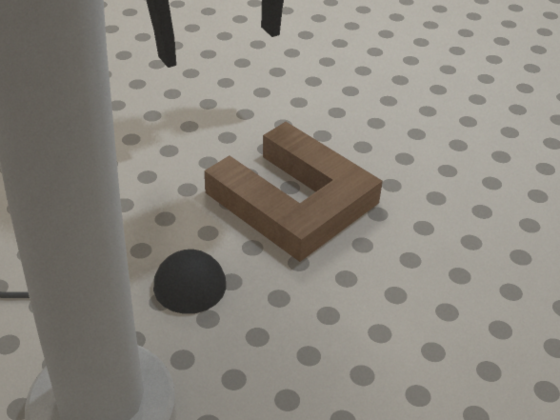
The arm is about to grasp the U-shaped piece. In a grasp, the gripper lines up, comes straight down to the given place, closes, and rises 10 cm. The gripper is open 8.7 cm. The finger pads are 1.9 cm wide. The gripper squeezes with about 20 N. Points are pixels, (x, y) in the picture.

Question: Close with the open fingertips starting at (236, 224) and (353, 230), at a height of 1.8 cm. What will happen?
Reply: It slips out as the fingers close.
